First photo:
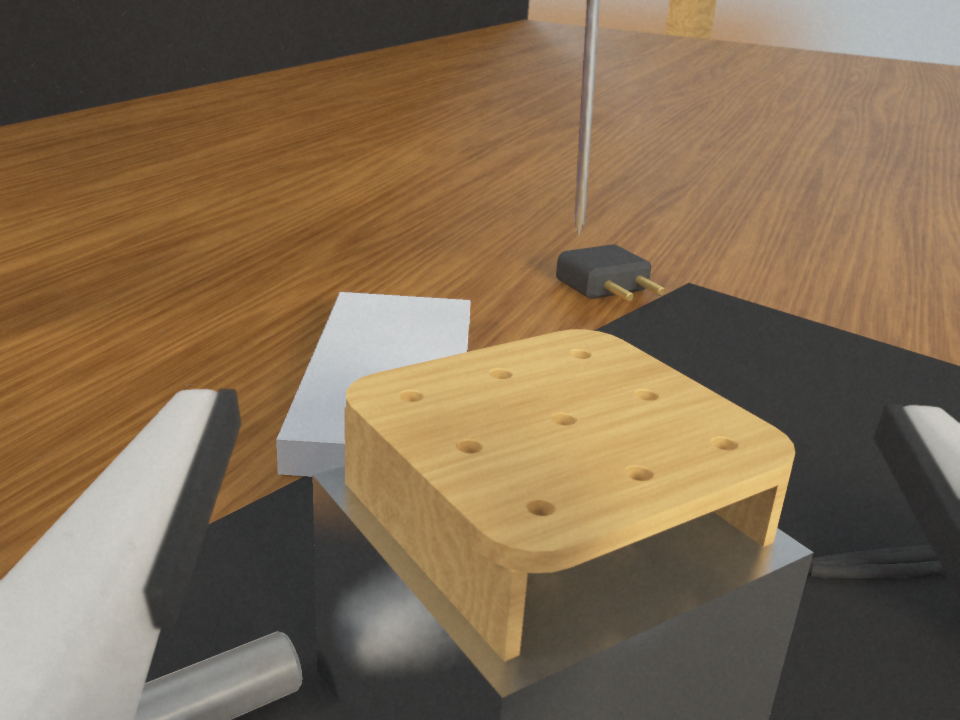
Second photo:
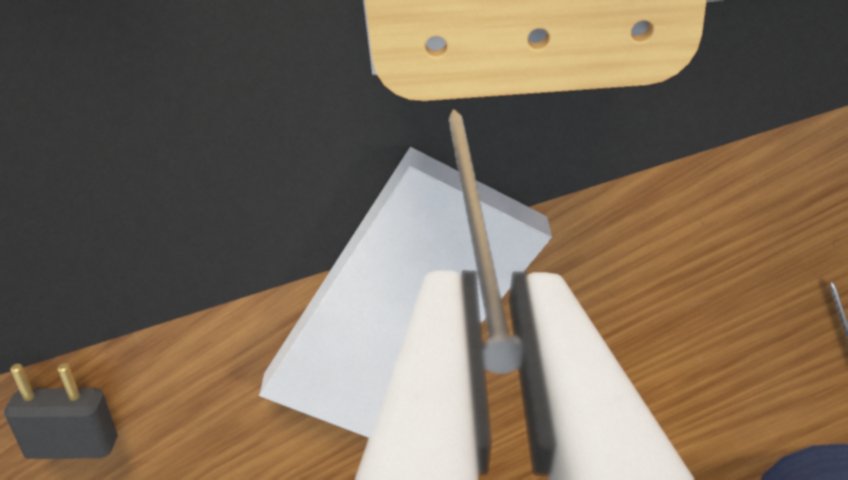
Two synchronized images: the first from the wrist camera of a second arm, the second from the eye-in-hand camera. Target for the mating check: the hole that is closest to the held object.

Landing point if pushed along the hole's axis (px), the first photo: (565, 353)
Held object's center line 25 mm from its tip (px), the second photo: (467, 180)
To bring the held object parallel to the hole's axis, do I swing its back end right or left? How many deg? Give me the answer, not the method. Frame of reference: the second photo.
3 degrees left
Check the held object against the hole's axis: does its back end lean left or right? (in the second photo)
Right
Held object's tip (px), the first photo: (578, 236)
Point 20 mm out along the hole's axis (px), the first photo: (590, 269)
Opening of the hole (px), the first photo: (580, 353)
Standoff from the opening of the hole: 27 mm
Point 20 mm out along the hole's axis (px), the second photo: (437, 86)
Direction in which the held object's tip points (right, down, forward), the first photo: [-0.01, 0.89, 0.46]
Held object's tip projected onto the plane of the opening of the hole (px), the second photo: (449, 54)
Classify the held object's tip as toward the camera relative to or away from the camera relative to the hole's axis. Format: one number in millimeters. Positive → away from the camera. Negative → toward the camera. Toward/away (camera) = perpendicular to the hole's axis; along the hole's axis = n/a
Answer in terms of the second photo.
+2
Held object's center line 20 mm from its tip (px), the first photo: (584, 142)
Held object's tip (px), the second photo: (453, 110)
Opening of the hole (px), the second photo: (436, 47)
